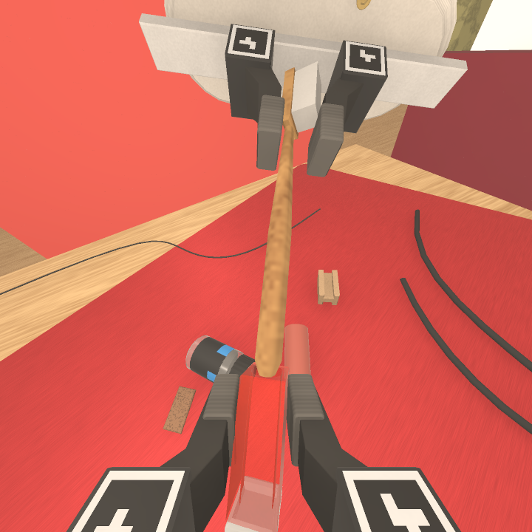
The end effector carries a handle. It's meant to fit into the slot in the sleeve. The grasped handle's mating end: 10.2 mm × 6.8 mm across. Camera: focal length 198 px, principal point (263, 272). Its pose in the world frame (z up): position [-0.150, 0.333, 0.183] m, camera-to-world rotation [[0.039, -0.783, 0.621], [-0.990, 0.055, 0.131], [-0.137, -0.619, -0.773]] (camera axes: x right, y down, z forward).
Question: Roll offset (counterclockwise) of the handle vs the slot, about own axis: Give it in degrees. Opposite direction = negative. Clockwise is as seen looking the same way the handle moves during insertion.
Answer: -14
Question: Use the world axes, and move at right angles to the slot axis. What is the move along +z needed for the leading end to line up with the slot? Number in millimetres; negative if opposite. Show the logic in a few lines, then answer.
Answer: Move right ≈ -0.1 mm, along [-0.06, -0.99, -0.14]
Move farther from the camera ≈ 7.3 mm, along [0.46, 0.10, -0.88]
z: -0.1 × -0.14 + 7.3 × -0.88 = -6.4 mm
Answer: -6.4
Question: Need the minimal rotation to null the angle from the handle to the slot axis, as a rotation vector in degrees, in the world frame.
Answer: [-1, -3, 0]
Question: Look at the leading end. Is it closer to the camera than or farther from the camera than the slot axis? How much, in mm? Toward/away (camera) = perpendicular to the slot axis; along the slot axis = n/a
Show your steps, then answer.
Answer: Leading end at (267, 374), slot at (267, 370)
Gap along the axis ≈ 0.9 mm
Pushed straight in, it lands at (266, 377)
Its miss has a component of 7.3 px closer to the camera
Scale that way ≈ 1.0 px/mm
Offset = 7.3 / 1.0 = 7.3 mm
Answer: Closer, 7.3 mm
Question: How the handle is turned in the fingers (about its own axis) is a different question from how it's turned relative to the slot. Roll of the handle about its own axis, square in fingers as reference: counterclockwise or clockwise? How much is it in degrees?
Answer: Clockwise, 28°
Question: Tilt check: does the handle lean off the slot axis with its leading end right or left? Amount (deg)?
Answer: Left, 1°
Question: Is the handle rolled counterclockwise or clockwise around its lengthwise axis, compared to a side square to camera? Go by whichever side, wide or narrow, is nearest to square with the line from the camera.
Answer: Clockwise
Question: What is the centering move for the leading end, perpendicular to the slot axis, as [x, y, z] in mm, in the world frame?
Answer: [3.4, 0.8, -6.4]
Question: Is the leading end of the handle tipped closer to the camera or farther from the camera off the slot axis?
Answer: Closer
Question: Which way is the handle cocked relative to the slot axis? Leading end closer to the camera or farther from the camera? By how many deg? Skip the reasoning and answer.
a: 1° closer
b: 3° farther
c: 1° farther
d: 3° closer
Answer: d
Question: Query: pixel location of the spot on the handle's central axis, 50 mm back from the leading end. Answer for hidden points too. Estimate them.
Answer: (281, 221)
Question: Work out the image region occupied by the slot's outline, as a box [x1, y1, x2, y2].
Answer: [251, 364, 282, 377]
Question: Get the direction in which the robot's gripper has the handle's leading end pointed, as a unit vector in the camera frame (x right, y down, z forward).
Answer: [-0.10, 0.97, -0.23]
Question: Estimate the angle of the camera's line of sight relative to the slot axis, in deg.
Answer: 74°
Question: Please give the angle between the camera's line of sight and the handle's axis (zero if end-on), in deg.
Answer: 76°
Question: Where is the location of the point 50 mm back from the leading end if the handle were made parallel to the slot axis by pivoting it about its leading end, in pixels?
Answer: (279, 218)
